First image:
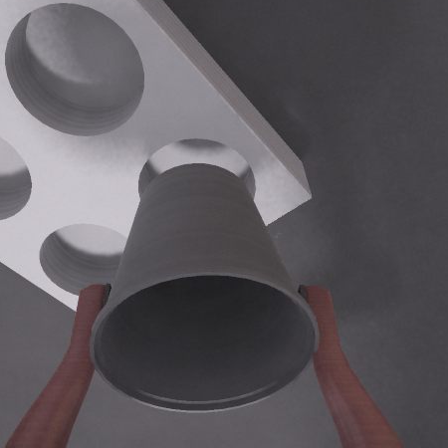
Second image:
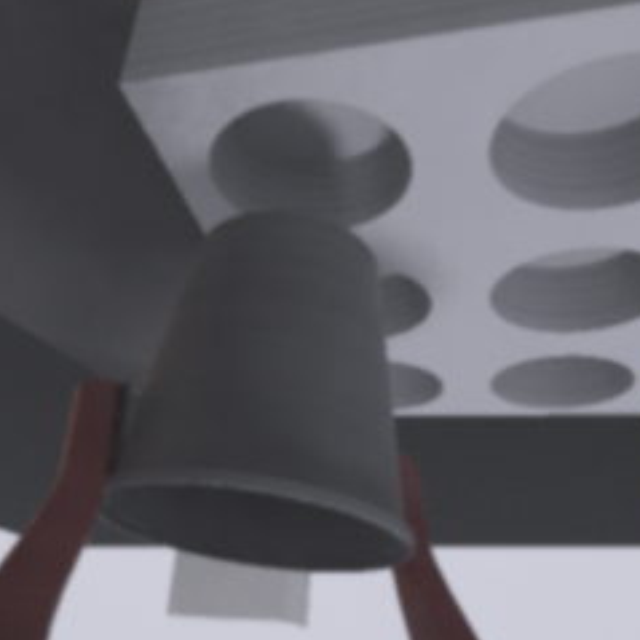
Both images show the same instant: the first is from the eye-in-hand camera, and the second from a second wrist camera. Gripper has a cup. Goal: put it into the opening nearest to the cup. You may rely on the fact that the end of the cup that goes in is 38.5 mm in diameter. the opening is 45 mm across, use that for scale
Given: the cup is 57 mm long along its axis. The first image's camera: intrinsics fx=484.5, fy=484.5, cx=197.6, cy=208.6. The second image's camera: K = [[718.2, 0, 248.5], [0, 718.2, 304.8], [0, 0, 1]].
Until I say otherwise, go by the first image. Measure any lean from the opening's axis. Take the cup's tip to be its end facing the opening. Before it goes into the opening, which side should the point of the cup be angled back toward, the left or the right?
It should be angled back toward the right.
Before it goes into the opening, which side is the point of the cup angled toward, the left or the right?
It's angled toward the left.
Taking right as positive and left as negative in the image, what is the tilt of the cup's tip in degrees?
-3°
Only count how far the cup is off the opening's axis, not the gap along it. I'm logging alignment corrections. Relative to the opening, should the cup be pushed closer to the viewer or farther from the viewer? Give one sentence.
It should be pushed farther from the viewer.
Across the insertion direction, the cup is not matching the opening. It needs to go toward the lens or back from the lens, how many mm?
Back from the lens, 6.4 mm.
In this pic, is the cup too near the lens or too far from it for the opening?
Too near
